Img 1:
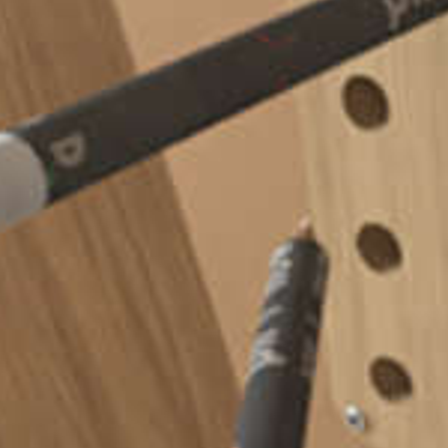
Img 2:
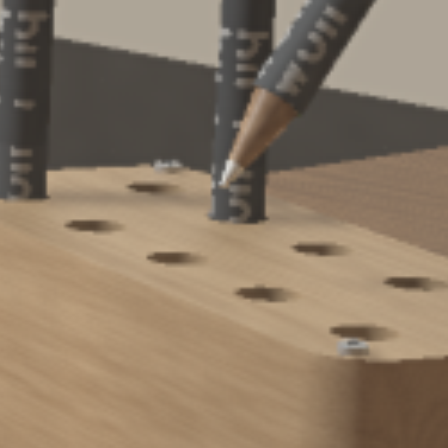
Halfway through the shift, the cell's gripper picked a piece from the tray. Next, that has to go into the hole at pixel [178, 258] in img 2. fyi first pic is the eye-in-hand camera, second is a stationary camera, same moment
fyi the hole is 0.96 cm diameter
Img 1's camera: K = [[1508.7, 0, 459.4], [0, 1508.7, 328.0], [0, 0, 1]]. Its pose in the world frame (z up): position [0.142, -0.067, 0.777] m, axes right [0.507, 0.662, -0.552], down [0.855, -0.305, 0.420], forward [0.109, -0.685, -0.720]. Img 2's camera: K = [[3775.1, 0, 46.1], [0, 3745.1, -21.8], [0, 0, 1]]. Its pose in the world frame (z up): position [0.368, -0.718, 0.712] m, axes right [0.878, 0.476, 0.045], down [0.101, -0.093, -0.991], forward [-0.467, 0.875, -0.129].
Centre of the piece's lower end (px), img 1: (308, 221)
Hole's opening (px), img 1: (365, 103)
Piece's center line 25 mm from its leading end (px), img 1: (295, 294)
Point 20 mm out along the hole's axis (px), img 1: (284, 146)
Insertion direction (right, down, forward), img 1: [0.55, -0.42, 0.72]
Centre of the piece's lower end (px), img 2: (222, 186)
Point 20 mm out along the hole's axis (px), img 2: (185, 125)
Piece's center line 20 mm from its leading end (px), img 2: (296, 70)
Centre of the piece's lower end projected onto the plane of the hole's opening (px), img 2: (217, 280)
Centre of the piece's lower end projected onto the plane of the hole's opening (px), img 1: (362, 190)
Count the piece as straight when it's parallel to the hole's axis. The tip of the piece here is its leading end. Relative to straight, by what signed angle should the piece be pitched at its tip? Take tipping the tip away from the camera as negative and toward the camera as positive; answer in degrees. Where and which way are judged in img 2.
-19°
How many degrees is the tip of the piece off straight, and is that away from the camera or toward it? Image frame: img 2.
19°, toward the camera
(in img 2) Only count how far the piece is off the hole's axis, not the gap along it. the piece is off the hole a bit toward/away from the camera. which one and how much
toward, 14.1 mm
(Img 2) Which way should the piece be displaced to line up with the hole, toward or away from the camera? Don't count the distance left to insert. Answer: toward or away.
away
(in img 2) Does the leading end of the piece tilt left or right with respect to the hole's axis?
Left
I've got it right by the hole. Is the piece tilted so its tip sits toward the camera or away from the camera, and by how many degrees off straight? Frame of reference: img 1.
Tip away from the camera, 30°
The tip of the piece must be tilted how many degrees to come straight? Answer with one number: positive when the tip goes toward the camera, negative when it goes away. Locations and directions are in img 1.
+30°
